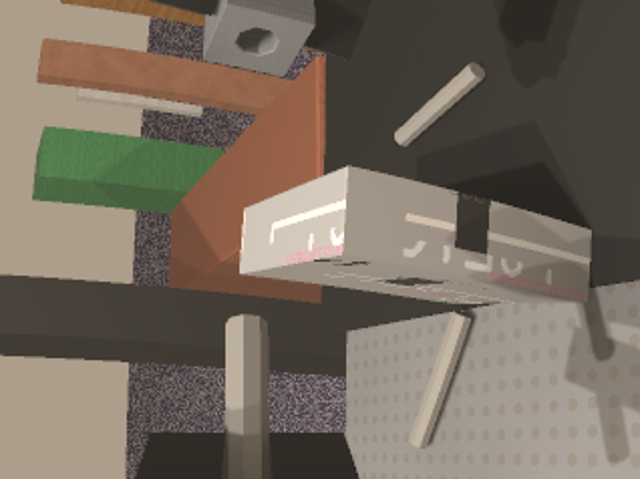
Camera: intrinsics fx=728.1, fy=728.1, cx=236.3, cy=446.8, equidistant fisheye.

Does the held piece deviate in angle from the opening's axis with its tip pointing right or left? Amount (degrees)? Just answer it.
left, 1 deg

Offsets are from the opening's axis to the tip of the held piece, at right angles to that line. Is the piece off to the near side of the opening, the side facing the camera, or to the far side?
far

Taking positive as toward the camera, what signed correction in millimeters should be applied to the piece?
+3.0 mm

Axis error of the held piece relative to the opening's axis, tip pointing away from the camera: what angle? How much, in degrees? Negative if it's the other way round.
5

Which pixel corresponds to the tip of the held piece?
(246, 322)

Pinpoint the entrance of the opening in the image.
(257, 42)

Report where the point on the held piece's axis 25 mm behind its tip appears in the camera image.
(247, 452)

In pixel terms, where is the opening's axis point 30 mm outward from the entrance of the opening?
(256, 149)

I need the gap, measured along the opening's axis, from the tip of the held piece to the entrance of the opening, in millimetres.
66.6 mm

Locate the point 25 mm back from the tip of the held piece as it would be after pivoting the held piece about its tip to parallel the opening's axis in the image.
(244, 454)

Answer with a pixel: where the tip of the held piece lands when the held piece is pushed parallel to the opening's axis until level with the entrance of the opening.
(251, 50)
